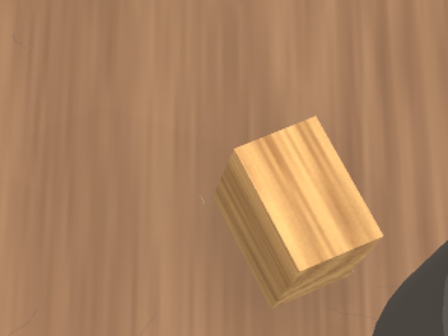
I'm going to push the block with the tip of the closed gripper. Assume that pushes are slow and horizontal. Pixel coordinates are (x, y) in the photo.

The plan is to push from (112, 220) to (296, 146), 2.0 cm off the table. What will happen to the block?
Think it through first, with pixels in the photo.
In the photo, it goes mostly right.
The center of mass is at (292, 214). Projected to the push's height, it's at (295, 211).
The push's line passes above the center of mass.
Pushing right, above the center of mass, turns it clockwise.
Answer: It slides, and turns clockwise by about 75° (seen from above).
